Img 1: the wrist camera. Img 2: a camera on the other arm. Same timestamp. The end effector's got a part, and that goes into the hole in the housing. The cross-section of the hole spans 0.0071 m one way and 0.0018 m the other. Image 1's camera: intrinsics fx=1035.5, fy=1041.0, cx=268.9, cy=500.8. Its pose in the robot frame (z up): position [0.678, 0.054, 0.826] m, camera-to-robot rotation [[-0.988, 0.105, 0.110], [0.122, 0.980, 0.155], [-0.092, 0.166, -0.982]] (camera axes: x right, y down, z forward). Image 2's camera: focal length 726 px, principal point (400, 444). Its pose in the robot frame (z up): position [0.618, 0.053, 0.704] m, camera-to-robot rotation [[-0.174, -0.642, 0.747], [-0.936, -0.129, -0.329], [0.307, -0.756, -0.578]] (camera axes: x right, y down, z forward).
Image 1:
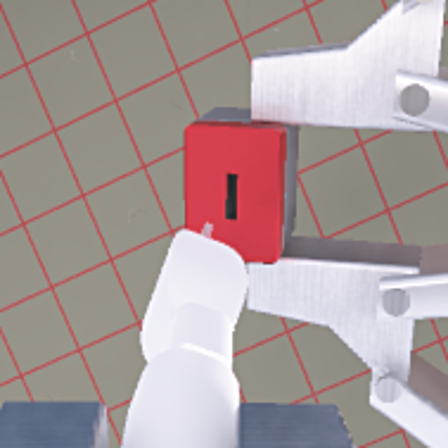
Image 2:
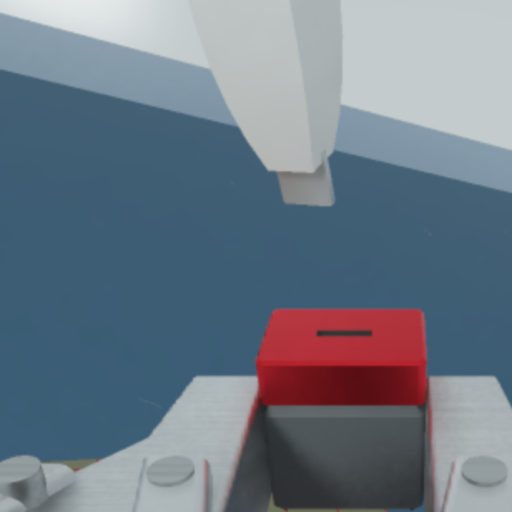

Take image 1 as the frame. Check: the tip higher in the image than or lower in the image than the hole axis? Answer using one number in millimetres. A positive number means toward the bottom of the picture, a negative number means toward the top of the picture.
3
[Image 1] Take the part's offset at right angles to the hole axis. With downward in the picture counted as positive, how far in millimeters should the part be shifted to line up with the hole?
-3 mm
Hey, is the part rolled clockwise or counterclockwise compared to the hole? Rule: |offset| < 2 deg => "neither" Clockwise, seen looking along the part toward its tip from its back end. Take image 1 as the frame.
clockwise
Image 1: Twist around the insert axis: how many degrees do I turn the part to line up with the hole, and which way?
20.9°, counterclockwise
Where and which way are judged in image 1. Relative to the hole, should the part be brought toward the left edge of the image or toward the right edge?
It should be brought toward the right edge.
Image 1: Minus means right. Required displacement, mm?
-2 mm
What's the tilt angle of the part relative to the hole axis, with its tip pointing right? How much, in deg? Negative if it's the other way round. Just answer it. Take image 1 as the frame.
-9.1
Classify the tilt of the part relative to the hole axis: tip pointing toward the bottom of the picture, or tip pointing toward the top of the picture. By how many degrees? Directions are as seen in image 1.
up, 6.6 deg
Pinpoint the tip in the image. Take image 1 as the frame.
(201, 242)
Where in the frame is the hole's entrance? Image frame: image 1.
(231, 196)
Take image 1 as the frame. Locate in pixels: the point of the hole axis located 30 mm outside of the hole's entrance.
(190, 243)
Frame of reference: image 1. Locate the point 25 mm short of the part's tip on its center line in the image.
(193, 314)
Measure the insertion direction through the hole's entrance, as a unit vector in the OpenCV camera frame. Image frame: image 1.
[0.15, -0.46, 0.88]
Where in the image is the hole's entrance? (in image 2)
(344, 333)
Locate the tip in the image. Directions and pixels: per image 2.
(309, 203)
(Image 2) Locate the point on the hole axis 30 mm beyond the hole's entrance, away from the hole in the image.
(331, 68)
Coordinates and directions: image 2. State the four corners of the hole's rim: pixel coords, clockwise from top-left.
(316, 330), (372, 330), (372, 336), (315, 336)
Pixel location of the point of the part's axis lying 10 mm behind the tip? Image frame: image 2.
(291, 114)
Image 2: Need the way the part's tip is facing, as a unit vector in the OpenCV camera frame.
[0.11, 0.71, 0.70]
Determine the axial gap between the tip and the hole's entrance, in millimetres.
16 mm
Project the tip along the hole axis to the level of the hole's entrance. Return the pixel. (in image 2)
(318, 328)
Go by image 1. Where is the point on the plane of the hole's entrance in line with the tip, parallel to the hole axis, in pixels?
(222, 218)
